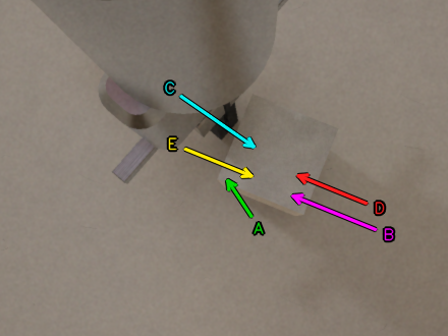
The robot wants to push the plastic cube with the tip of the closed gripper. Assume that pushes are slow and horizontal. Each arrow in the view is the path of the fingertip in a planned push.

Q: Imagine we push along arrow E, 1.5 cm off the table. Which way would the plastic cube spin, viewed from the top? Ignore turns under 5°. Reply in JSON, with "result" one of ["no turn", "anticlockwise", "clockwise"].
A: {"result": "anticlockwise"}
